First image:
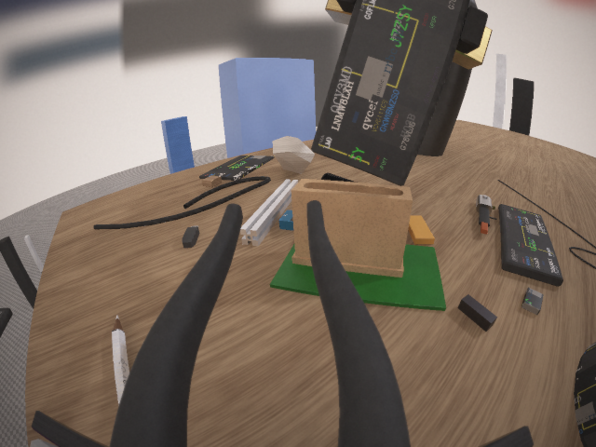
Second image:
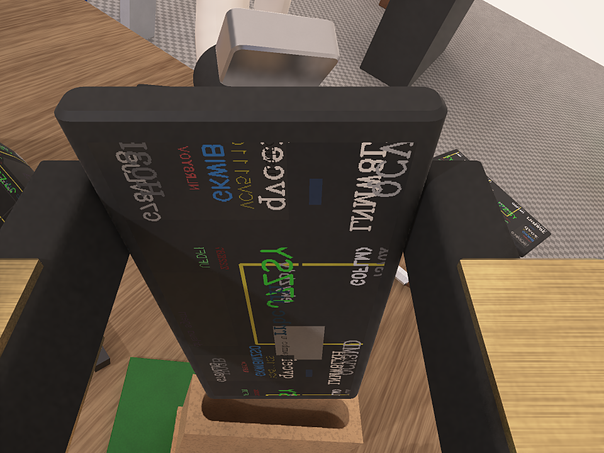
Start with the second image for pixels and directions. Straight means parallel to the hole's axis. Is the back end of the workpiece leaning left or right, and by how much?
Left, 18°
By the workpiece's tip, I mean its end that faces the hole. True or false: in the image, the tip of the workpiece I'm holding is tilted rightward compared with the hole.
True
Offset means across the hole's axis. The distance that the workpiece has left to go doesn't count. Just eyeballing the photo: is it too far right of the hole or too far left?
It's too far left.
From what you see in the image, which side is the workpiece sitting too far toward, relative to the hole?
The left
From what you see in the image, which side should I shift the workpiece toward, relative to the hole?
The right
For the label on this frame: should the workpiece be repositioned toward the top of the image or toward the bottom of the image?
Bottom
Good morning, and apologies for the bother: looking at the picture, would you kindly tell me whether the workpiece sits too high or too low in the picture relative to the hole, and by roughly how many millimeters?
Too high, by 3 mm
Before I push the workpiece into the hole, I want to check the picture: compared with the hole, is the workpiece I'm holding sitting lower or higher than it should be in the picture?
higher
